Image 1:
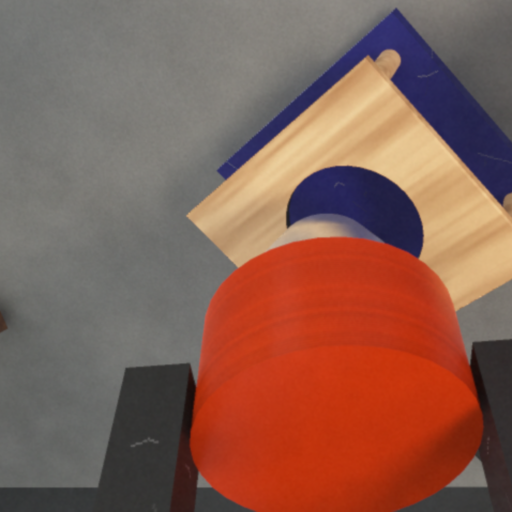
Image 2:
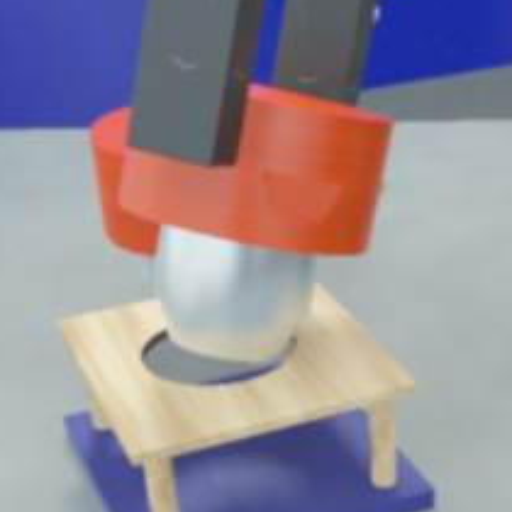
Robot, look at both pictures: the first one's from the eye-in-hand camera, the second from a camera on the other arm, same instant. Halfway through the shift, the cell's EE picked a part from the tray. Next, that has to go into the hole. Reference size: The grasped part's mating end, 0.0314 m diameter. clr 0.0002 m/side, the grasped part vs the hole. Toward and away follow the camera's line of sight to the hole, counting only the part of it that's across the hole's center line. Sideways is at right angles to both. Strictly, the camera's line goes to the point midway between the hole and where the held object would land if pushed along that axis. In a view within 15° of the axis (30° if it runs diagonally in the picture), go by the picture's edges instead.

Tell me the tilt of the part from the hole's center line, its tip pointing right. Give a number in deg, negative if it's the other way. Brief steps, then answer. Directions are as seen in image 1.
Tip at [325, 250]
30 mm back along its center line: [332, 354]
If it were straight, that would be at [279, 335]
The difference has a component of 55.9 px right
At about 5.32 px/mm, that's 55.9 / 5.32 = 10.5 mm
Its rear end leans asin(10.5 / 30) = 20° that way, so its tip points left
=> -20

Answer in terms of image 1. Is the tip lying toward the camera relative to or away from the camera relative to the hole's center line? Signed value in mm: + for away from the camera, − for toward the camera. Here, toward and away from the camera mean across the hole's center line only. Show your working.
Image 1: tip at [325, 250], hole at [353, 229]
Image 2: tip at [223, 345], hole at [218, 348]
Let g be the gap along the axis, d the offset away from image 1's camera, and s the offset to the right in image 1
s ≈ -3.3 mm
In image 1 it looks 7.0 mm out along the axis: 0.56 g + 0.83 d + 0.02 s = 7.0
In image 2 it looks 0.4 mm out along the axis: 0.89 g - 0.36 d + 0.28 s = 0.4
Solving: g = 3.9 mm, d = 5.9 mm
=> 5.9
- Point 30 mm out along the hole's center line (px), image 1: [312, 310]
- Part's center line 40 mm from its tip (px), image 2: [259, 144]
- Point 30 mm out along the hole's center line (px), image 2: [203, 209]
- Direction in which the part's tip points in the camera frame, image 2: [-0.21, 0.94, 0.25]
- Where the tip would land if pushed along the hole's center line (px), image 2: [225, 362]
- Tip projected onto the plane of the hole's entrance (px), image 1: [330, 242]

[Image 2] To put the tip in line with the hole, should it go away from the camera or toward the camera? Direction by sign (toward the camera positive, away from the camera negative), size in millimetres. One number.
-6.6

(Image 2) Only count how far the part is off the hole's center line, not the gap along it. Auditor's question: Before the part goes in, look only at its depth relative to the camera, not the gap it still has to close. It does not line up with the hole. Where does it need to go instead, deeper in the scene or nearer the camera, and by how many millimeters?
Deeper in the scene, 6.6 mm
